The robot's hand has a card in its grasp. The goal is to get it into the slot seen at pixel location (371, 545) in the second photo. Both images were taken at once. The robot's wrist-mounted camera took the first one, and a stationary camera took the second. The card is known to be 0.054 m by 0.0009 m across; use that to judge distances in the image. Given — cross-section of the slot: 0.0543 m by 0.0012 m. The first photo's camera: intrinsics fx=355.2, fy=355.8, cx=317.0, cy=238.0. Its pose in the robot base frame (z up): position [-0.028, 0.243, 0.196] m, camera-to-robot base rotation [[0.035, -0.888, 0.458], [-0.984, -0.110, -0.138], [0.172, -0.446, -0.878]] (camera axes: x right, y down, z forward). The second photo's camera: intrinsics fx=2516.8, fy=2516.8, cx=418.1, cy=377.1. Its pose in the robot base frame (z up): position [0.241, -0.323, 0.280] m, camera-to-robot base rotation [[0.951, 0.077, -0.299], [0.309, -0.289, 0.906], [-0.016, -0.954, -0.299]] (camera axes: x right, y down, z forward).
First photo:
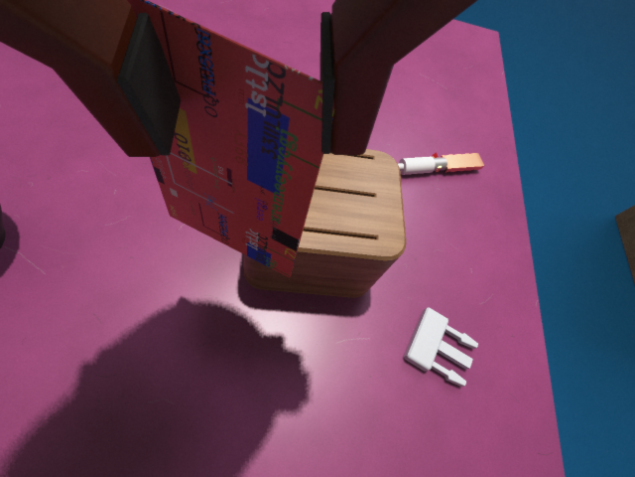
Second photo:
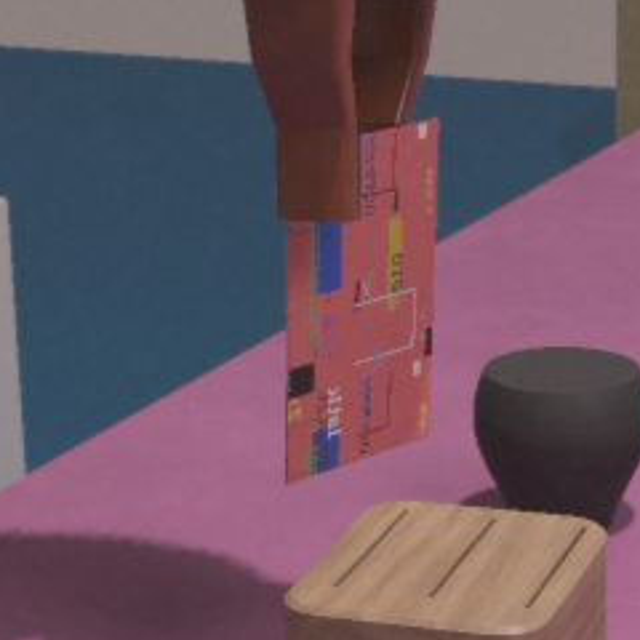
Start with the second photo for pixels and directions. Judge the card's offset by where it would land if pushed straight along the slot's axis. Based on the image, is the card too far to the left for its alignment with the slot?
Yes

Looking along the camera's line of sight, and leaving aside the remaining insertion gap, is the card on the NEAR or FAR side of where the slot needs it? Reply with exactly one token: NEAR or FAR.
FAR

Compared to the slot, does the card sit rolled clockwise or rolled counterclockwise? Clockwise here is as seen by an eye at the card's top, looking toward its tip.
Clockwise

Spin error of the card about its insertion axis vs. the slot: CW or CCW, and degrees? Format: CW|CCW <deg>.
CW 23.6

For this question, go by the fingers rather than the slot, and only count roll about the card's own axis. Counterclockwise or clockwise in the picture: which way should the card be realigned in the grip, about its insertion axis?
counterclockwise

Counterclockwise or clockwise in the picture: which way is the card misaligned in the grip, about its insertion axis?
clockwise

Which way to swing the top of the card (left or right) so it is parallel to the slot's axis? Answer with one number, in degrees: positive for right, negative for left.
-2.4

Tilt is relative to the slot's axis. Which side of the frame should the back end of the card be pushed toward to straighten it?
Left
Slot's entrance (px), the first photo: (319, 230)
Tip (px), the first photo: (229, 245)
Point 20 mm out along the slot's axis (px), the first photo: (327, 207)
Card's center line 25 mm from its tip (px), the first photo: (226, 211)
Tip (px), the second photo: (359, 459)
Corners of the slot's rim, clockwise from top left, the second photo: (402, 509), (407, 509), (338, 584), (333, 583)
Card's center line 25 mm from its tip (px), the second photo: (361, 367)
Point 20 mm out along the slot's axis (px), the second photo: (369, 468)
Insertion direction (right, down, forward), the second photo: [0.02, 0.95, 0.30]
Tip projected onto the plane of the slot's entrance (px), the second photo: (360, 489)
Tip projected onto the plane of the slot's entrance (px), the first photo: (230, 254)

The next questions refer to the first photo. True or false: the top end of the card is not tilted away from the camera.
False
